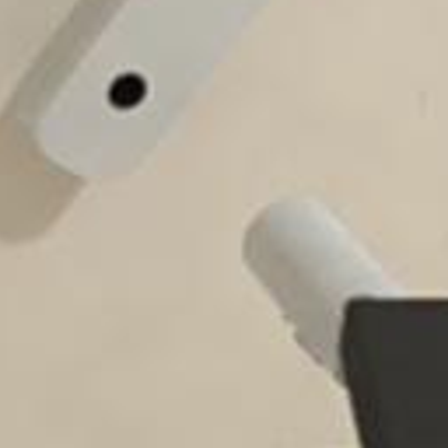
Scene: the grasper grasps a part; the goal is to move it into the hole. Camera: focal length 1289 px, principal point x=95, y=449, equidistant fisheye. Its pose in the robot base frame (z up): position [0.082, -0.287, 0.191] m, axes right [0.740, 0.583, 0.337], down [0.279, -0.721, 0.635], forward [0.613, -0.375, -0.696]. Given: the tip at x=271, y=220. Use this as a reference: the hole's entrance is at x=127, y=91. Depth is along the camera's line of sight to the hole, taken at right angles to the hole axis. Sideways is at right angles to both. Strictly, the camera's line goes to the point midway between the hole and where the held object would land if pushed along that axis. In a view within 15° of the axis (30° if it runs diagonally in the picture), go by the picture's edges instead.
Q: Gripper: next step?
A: Move the part 4 mm to the left and 8 mm toward the viewer. Then push it straight in.
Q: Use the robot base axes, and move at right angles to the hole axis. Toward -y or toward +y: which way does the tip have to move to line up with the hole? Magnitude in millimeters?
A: 2 mm -y
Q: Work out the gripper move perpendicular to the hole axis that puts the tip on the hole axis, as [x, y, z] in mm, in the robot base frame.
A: [-8.3, -1.8, 0.0]
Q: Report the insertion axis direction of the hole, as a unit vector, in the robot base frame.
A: [0.00, 0.00, -1.00]
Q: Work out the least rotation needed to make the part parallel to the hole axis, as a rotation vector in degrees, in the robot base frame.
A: [0, 0, 0]
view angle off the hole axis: 33.4°
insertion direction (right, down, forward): [-0.34, -0.63, 0.70]
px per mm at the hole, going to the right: 6.1
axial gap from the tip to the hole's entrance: 38 mm
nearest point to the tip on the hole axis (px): x=224, y=206
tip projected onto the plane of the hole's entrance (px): x=169, y=104
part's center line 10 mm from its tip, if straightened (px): x=302, y=256
